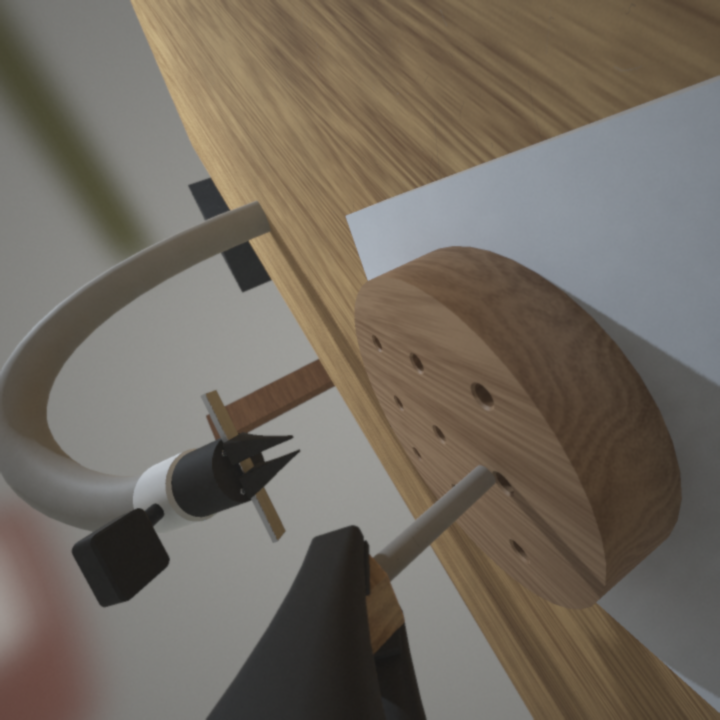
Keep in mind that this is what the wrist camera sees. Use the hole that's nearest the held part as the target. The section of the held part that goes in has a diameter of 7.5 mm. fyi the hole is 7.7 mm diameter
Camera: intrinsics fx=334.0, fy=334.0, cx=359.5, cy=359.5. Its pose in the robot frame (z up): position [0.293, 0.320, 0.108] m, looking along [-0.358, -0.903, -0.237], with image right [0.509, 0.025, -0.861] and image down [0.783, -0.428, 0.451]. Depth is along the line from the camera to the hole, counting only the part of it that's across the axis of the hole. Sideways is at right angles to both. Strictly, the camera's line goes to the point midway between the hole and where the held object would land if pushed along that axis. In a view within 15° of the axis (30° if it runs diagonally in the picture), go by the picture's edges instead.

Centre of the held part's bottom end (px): (485, 475)
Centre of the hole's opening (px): (503, 483)
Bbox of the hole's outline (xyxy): [494, 473, 512, 494]
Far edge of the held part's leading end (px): (481, 478)
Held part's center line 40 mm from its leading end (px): (395, 556)
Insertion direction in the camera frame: [0.86, -0.45, 0.24]
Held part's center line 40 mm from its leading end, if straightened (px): (384, 544)
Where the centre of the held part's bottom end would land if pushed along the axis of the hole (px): (493, 470)
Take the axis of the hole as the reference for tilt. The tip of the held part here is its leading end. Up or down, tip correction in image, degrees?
Down 6°
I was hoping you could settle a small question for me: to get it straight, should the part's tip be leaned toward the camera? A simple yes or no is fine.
Yes
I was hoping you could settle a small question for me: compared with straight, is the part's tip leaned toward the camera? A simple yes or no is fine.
No
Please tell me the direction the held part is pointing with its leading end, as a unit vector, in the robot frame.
[-0.08, -0.18, -0.98]
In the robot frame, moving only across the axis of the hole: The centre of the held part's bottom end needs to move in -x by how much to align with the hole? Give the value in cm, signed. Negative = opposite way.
-0.50
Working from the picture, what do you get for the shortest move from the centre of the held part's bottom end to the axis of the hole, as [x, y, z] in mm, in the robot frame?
[5.0, -0.2, 0.0]
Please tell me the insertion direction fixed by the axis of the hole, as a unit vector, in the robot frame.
[0.00, 0.00, -1.00]
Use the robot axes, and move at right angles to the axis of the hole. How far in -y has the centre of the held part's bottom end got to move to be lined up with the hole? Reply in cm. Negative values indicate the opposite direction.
0.02
